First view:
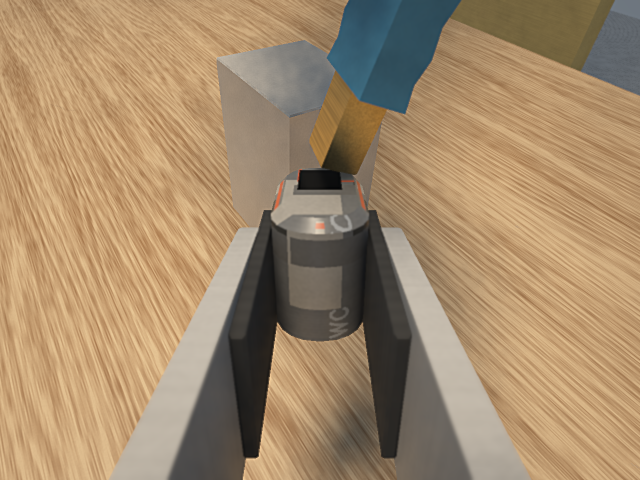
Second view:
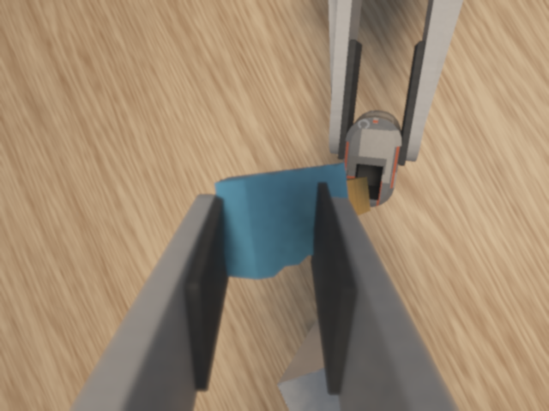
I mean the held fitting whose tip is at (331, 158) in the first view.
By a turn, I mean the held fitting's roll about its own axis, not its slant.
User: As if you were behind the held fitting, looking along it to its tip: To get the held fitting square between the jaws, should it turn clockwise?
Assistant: yes

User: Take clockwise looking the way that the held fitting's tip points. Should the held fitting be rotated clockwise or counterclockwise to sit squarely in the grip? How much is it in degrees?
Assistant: 11° clockwise

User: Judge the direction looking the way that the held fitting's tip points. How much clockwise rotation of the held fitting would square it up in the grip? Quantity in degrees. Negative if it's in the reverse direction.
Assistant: 11
